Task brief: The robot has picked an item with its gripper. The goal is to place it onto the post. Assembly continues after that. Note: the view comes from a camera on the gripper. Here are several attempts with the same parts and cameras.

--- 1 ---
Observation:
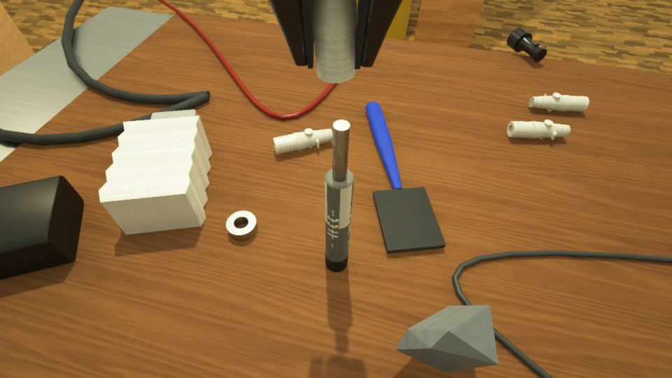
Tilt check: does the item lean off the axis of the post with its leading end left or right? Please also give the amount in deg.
right, 3°
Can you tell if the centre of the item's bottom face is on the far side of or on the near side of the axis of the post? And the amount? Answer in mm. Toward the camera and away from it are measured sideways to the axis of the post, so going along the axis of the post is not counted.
far side, 0.3 mm
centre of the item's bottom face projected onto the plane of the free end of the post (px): x=335, y=124
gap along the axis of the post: 17.6 mm

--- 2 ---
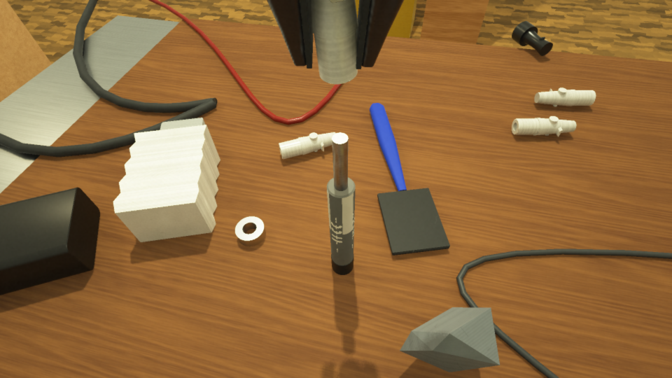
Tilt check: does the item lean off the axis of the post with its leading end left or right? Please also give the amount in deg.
right, 3°
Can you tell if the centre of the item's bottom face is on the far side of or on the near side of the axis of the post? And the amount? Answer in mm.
far side, 1.2 mm
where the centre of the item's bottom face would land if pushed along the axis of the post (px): x=339, y=135
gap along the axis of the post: 22.5 mm

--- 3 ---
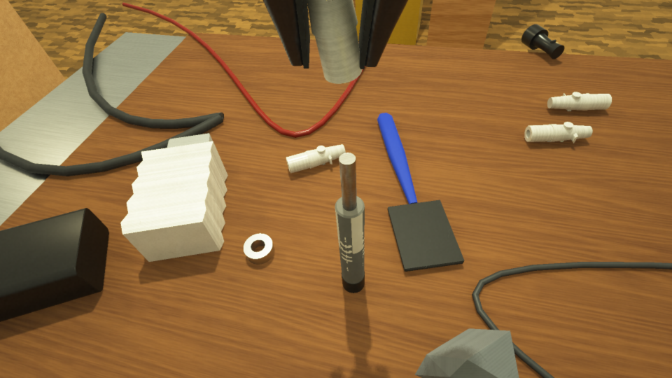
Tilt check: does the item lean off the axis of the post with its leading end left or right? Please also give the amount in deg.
right, 7°
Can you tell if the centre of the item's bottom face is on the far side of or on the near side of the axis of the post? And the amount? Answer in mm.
far side, 8.5 mm
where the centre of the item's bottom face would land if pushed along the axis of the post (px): x=346, y=139
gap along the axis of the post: 24.1 mm

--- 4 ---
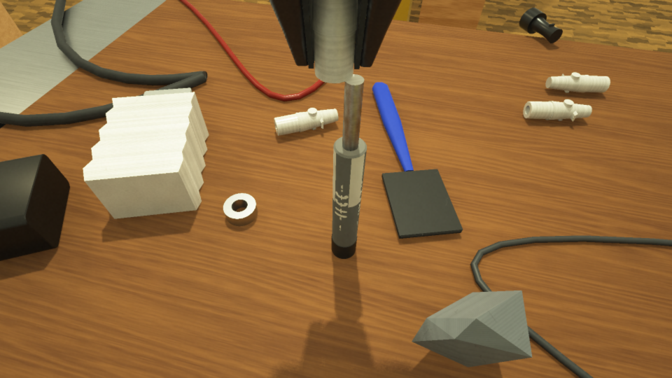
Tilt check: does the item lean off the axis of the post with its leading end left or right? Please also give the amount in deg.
0°
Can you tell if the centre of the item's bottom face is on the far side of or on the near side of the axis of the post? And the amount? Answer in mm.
far side, 2.5 mm
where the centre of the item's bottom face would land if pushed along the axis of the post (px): x=334, y=73
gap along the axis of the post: 0.1 mm

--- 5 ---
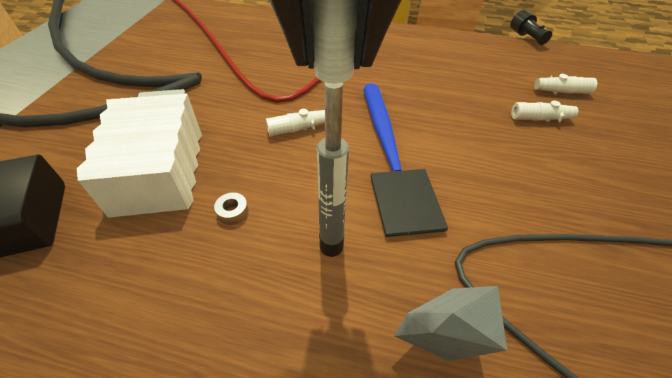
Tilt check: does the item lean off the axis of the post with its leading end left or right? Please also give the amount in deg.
0°
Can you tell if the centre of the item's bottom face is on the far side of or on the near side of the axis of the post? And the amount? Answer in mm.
0.0 mm
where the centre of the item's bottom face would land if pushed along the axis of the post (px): x=333, y=83
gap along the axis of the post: 3.0 mm

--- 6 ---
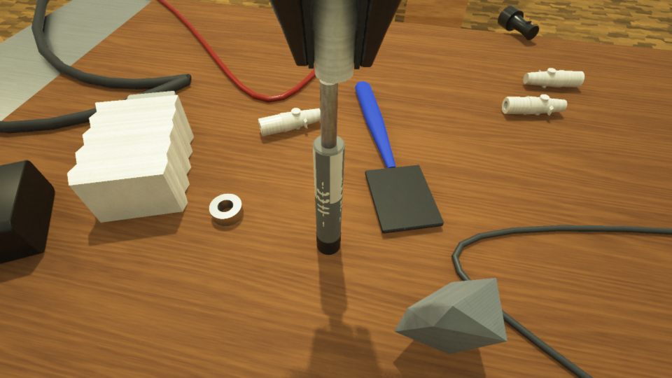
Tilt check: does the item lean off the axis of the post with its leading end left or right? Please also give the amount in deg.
0°
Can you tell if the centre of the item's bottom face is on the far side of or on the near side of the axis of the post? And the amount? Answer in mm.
near side, 0.5 mm
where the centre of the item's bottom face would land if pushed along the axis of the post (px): x=333, y=80
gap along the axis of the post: 2.4 mm

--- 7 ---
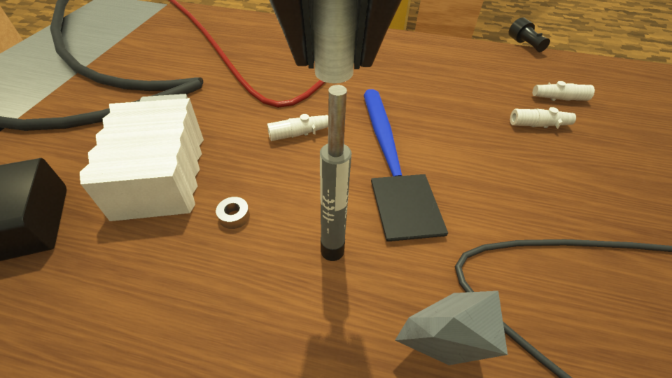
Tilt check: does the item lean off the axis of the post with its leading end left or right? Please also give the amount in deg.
0°
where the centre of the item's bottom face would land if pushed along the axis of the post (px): x=333, y=90
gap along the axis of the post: 5.3 mm

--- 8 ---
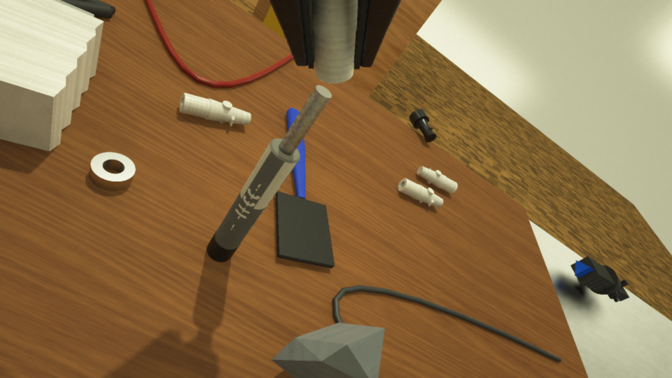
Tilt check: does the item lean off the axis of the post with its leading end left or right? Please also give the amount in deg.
right, 28°
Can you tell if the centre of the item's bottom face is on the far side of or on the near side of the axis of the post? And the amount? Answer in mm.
far side, 1.1 mm
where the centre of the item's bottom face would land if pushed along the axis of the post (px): x=323, y=89
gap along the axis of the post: 5.5 mm
